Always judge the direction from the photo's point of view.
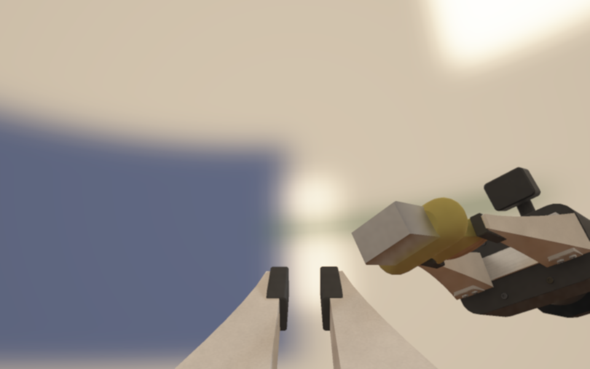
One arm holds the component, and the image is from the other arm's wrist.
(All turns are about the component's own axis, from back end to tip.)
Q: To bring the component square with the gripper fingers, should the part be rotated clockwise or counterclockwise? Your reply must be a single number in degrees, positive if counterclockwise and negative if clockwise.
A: -7
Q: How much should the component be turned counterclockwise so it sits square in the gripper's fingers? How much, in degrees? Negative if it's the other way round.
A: -7
